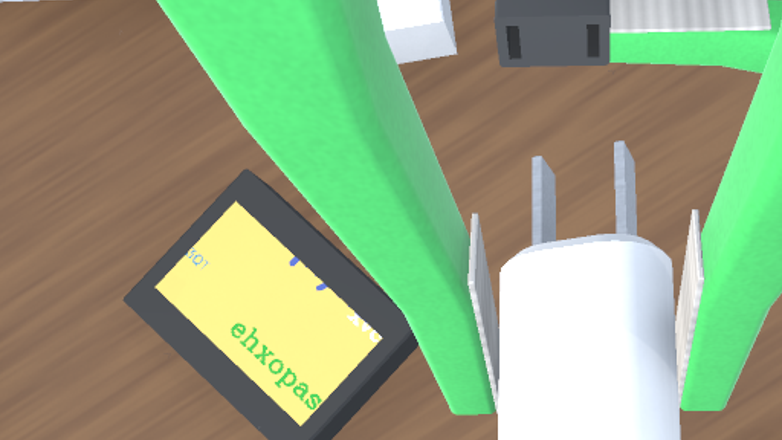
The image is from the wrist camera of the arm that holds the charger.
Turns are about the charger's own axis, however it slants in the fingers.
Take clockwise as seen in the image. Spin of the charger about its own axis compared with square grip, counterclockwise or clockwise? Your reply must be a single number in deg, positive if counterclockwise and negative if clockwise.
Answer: 17
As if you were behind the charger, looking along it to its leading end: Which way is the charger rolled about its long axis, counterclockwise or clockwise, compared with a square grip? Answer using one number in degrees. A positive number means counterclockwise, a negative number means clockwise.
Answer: 17
